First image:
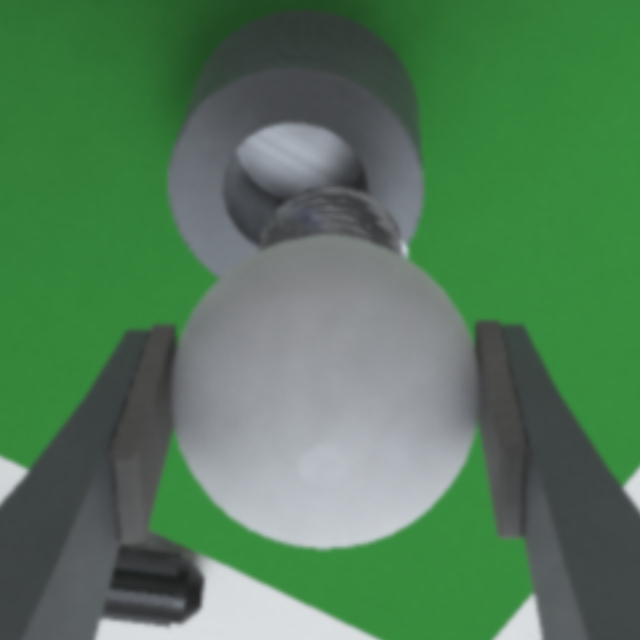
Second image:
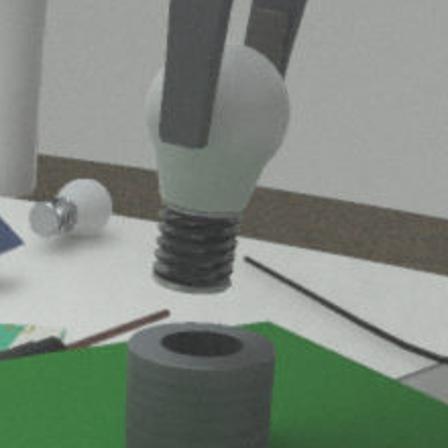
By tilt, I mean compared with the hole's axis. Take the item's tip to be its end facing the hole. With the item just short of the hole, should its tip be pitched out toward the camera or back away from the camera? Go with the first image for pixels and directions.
Out toward the camera

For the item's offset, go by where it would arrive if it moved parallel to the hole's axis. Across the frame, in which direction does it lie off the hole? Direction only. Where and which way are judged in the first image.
right

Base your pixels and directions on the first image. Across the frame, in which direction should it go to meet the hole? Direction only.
left
